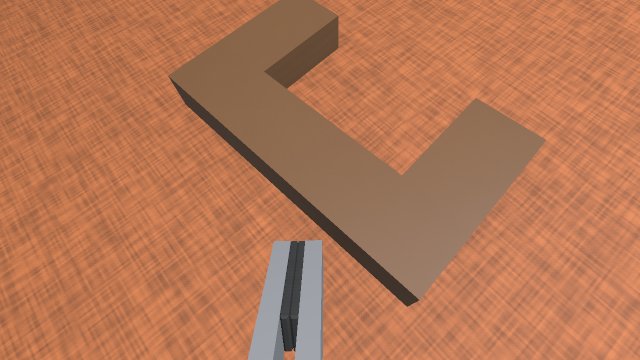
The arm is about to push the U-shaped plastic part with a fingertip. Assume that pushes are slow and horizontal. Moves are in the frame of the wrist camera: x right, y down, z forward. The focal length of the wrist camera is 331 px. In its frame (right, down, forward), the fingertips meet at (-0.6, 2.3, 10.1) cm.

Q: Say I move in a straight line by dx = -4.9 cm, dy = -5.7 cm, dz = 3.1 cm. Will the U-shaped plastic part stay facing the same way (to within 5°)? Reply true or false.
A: true

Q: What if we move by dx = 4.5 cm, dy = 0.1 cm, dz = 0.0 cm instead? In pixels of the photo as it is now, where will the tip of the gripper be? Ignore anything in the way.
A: (447, 260)

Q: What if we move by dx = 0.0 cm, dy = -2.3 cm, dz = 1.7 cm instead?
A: (302, 181)

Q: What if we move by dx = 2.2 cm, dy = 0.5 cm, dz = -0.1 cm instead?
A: (373, 274)
